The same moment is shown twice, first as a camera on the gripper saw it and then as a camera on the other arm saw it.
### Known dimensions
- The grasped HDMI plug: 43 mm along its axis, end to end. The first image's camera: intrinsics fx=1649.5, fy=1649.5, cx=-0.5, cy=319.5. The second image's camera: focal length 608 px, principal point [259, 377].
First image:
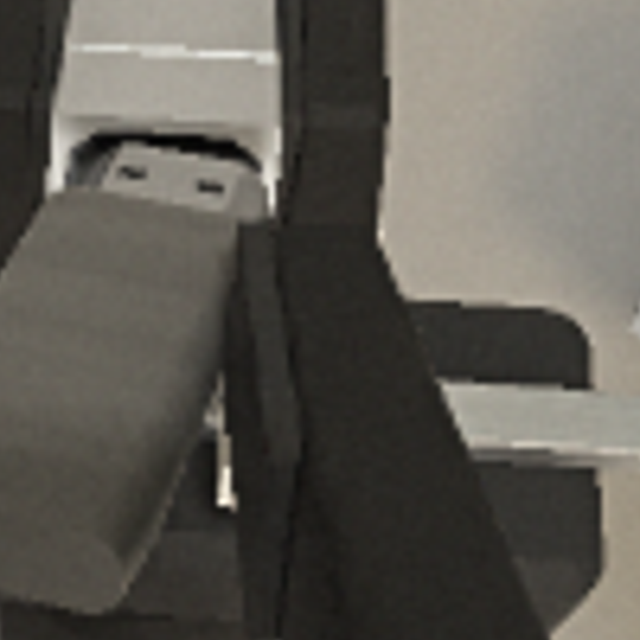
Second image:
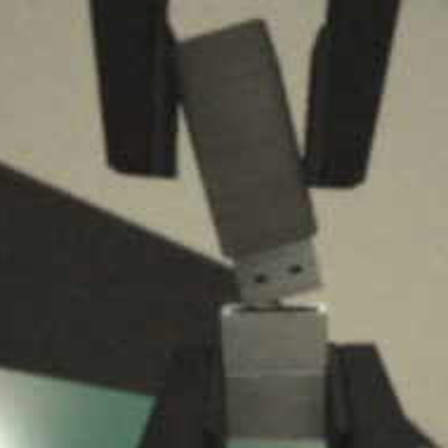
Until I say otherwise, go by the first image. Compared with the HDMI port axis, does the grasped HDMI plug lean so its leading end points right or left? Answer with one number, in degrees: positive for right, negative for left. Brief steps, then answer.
Leading end at [183, 175]
30 mm back along its center line: [63, 415]
If it were straight, that would be at [171, 436]
The difference has a component of 109.3 px left
At about 15.24 px/mm, that's 109.3 / 15.24 = 7.2 mm
Its rear end leans asin(7.2 / 30) = 14° that way, so its leading end points right
Answer: +14
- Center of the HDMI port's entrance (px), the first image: [163, 165]
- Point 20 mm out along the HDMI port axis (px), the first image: [153, 324]
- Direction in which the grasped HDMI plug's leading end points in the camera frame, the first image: [0.35, -0.59, 0.73]
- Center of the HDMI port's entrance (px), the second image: [274, 309]
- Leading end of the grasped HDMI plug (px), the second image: [283, 296]
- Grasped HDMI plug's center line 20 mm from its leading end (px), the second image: [254, 182]
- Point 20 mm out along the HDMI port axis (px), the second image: [273, 191]
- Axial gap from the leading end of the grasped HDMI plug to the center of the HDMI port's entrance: 2.1 mm
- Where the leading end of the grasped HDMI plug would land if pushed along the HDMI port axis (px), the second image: [283, 308]
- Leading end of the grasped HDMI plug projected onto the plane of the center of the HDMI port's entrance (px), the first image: [184, 160]

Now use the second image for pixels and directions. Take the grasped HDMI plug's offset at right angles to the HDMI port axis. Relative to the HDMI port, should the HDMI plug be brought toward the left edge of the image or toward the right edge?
It should be brought toward the left edge.

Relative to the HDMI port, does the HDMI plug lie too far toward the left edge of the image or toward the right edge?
It lies too far toward the right edge.
